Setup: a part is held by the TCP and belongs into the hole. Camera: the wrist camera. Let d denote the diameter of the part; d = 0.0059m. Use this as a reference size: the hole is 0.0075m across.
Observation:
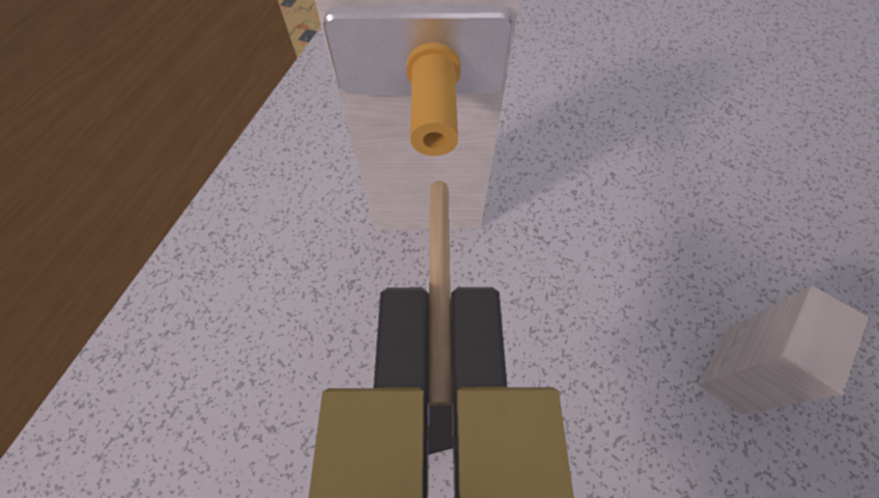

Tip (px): [439, 182]
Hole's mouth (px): [434, 140]
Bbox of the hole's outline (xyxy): [422, 132, 445, 148]
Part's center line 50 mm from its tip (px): [440, 332]
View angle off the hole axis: 47.8°
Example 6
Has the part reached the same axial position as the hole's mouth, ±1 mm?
No
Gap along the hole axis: 12.8 mm
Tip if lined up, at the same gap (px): [434, 171]
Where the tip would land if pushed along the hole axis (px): [438, 151]
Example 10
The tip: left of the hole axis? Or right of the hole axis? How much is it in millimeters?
Right, 1.4 mm
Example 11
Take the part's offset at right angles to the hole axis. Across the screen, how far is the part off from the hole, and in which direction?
1.4 mm to the right
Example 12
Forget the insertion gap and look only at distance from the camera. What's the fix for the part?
Move it toward the camera.
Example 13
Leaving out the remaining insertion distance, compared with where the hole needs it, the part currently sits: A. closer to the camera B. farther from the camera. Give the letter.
B
